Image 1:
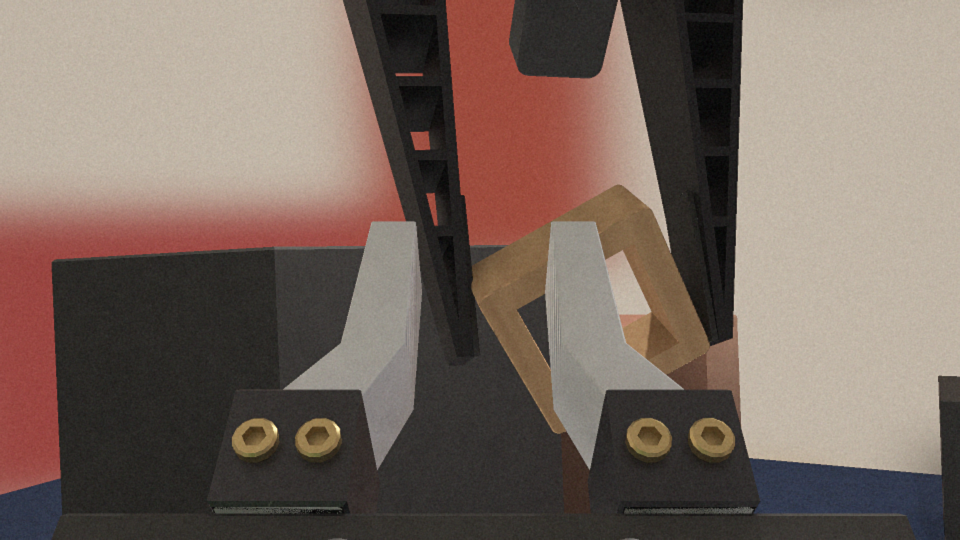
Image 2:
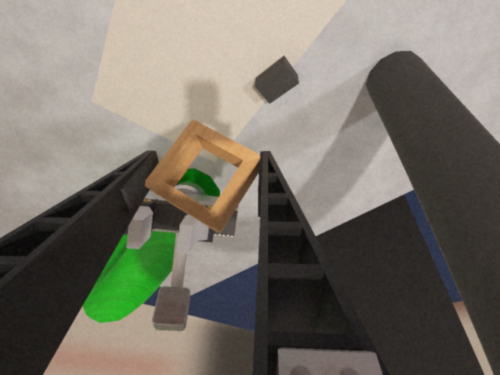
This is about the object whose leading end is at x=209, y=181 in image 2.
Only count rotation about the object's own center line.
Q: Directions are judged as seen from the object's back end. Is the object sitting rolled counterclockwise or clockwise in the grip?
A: Clockwise
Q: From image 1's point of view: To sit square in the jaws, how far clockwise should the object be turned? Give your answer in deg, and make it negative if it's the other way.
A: 30
